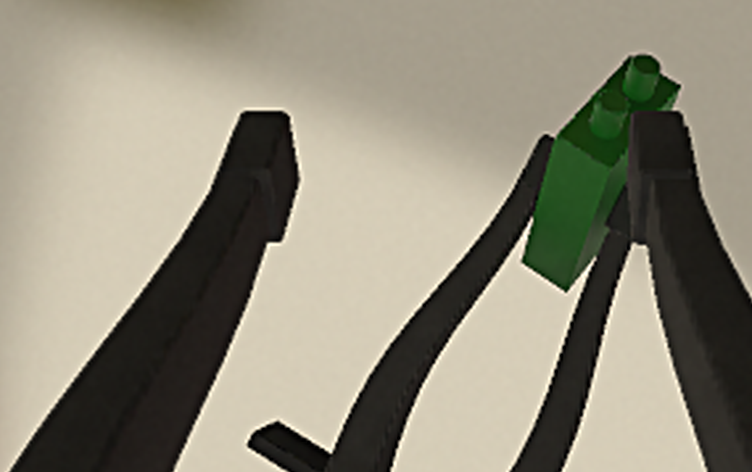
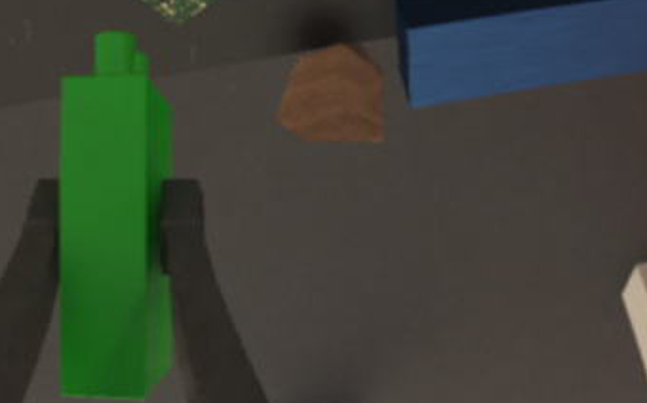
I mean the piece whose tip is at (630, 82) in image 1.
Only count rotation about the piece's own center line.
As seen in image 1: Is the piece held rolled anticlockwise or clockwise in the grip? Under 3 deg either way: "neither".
clockwise
